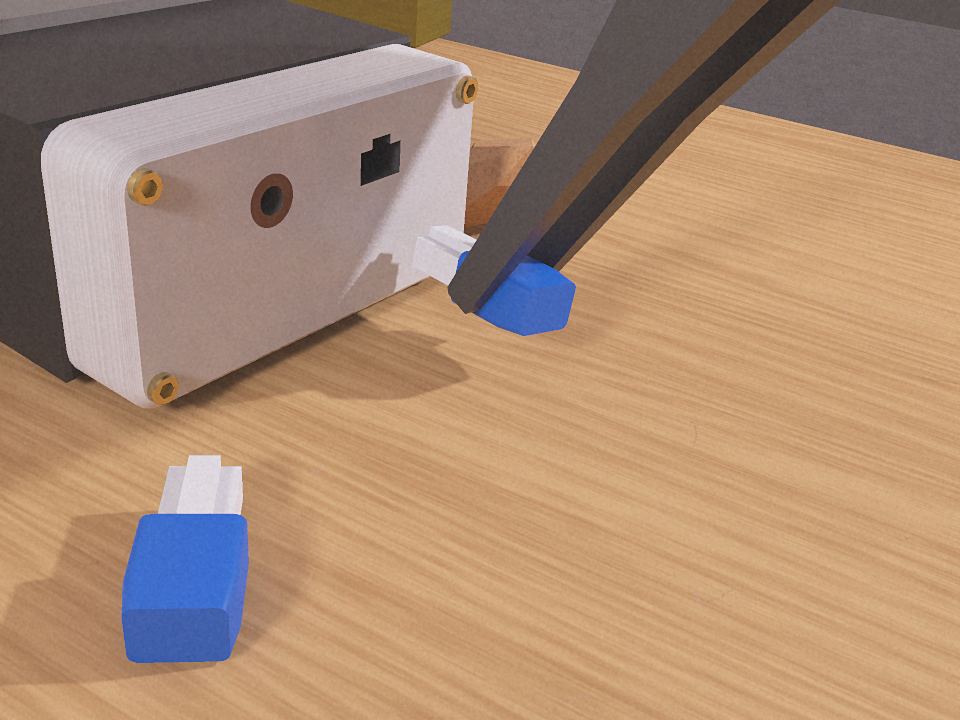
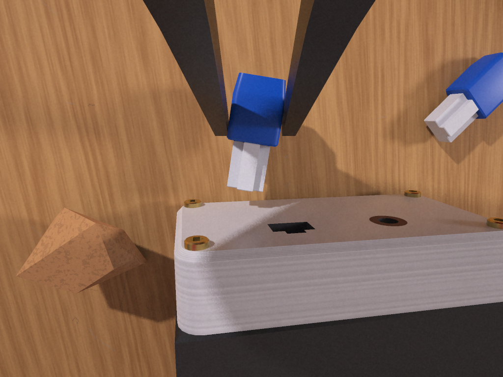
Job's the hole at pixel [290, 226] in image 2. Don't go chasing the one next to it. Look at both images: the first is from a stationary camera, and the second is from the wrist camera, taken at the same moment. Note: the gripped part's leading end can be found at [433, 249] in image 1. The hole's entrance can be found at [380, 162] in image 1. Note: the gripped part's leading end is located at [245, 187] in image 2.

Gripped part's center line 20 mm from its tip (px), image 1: [496, 282]
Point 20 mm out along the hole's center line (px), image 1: [455, 190]
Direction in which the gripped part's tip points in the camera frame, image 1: [-0.68, -0.41, 0.61]
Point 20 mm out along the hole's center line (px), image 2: [292, 156]
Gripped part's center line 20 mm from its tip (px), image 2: [254, 126]
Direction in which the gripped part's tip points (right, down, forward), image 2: [-0.15, 0.97, 0.19]
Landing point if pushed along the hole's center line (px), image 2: [245, 209]
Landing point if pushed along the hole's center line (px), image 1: [407, 238]

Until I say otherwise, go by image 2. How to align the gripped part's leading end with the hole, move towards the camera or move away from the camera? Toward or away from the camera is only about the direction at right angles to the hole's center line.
Towards

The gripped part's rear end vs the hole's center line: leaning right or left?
Right

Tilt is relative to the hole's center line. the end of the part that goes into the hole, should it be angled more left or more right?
right

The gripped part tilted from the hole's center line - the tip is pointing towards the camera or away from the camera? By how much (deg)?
1° towards

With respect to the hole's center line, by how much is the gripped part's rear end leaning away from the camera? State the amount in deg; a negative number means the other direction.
+1

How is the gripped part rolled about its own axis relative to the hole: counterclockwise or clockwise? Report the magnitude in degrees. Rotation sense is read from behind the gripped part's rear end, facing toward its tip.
11° clockwise
